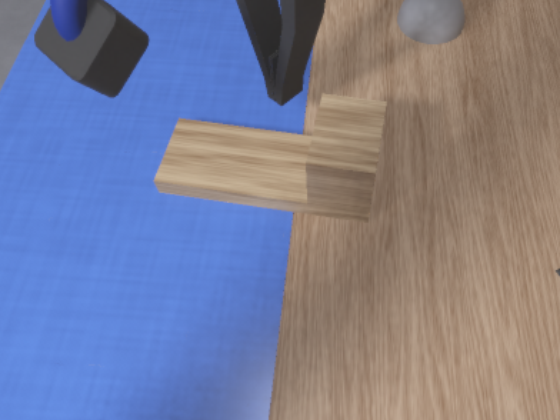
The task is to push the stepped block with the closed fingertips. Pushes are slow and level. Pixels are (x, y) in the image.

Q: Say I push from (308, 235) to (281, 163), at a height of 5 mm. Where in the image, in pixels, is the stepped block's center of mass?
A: (304, 161)

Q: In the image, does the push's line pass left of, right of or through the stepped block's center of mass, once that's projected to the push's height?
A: Left of it

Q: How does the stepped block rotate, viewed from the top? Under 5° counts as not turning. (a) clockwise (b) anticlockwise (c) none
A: a
